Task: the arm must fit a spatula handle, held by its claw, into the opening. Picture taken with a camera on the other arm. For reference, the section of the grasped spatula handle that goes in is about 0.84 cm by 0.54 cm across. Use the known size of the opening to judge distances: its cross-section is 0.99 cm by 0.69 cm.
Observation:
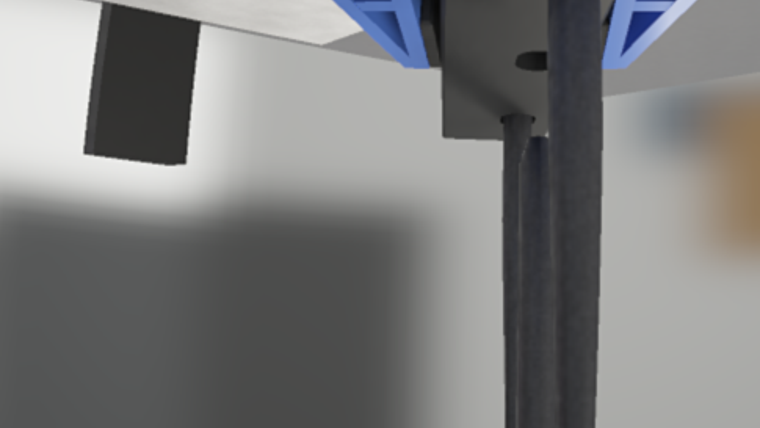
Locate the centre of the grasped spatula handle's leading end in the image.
(538, 139)

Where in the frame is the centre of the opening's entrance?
(538, 61)

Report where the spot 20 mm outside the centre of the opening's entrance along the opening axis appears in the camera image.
(537, 189)

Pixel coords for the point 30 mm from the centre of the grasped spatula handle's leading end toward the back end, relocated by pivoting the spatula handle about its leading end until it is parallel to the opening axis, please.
(536, 341)

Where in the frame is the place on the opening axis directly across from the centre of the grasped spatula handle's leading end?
(537, 140)
